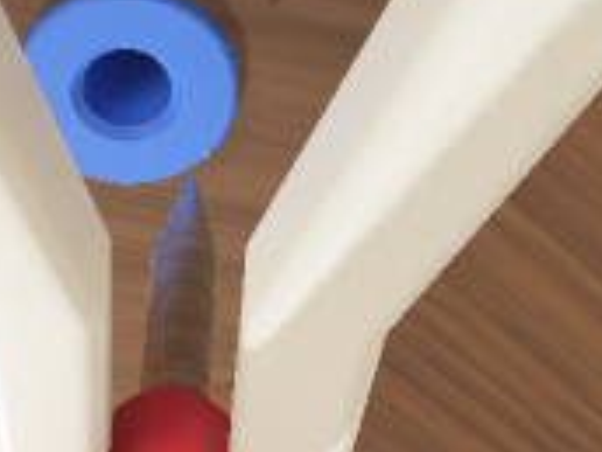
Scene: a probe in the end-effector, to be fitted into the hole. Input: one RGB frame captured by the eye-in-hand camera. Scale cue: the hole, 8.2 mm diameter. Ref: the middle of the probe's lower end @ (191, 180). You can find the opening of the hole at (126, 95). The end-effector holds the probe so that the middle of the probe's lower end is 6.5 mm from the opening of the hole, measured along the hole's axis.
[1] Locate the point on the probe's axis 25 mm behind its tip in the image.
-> (171, 423)
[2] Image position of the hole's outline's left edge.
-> (80, 91)
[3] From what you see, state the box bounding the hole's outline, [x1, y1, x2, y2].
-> [80, 55, 171, 132]
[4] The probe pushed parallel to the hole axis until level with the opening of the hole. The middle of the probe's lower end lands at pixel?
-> (193, 135)
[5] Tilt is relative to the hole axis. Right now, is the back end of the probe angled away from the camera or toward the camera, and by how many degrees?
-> Away from the camera, 14 degrees
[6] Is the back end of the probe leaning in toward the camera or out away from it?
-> away
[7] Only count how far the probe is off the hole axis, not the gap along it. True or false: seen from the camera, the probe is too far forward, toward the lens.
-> False
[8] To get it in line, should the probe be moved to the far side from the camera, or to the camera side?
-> To the camera side, 3.8 mm.
